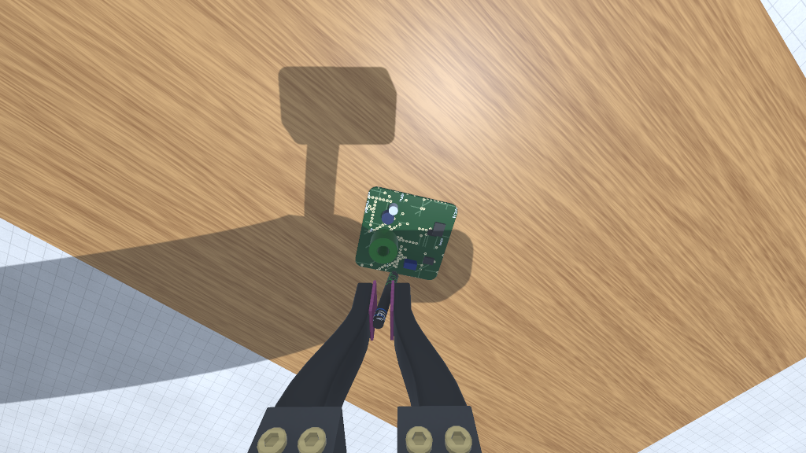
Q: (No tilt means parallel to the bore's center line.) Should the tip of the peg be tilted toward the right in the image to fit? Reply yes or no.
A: no

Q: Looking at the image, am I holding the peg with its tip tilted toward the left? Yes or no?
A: No

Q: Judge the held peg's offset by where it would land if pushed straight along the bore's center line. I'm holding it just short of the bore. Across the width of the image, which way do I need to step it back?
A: To the left.
